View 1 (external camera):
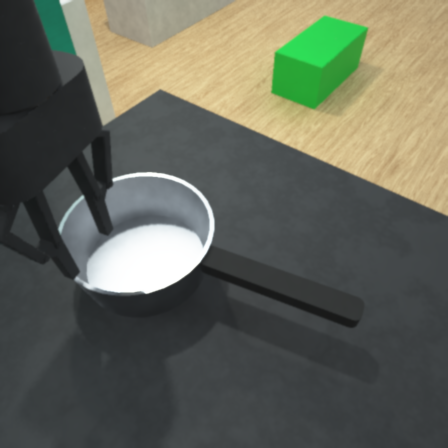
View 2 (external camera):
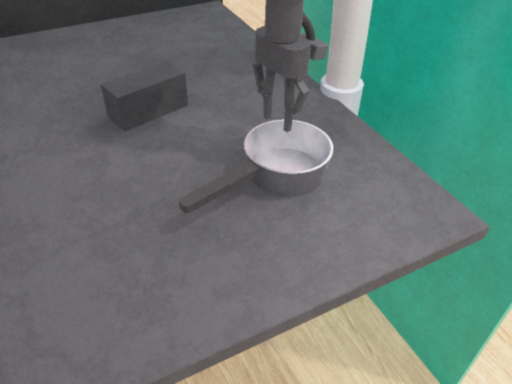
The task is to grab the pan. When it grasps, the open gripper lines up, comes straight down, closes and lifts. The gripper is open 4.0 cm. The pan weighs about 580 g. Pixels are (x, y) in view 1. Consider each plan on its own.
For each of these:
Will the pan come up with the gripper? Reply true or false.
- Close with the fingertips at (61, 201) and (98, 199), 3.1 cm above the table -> false
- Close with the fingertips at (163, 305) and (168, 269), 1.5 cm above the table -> false
